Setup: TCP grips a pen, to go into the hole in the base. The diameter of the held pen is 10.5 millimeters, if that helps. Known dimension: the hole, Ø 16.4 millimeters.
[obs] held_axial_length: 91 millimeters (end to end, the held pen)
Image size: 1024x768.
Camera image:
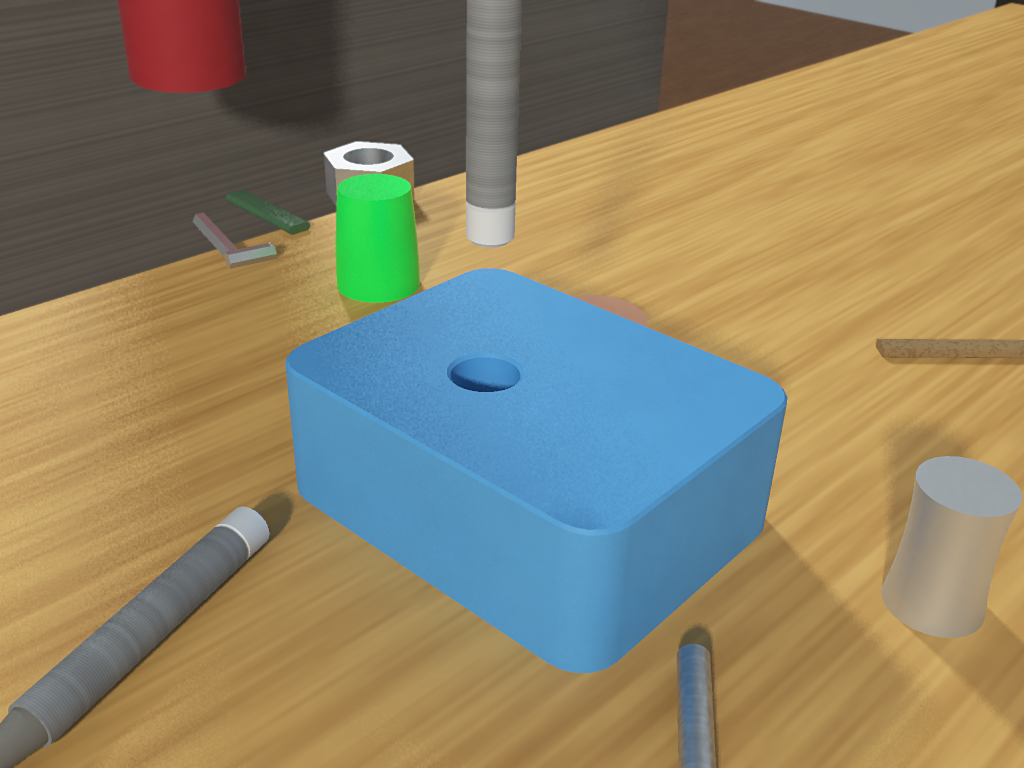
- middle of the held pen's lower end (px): [490, 239]
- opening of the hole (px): [485, 371]
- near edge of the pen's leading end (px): [490, 247]
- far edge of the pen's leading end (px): [490, 231]
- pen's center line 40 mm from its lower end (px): [493, 49]
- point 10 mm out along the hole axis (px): [486, 334]
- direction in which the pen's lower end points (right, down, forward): [-0.03, 0.85, 0.52]
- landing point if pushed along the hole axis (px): [487, 377]
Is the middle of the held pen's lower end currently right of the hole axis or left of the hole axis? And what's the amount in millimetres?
right, 0.6 mm
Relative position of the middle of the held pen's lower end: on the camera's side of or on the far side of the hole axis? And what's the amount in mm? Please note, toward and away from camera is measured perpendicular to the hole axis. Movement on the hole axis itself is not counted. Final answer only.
camera's side, 2.6 mm
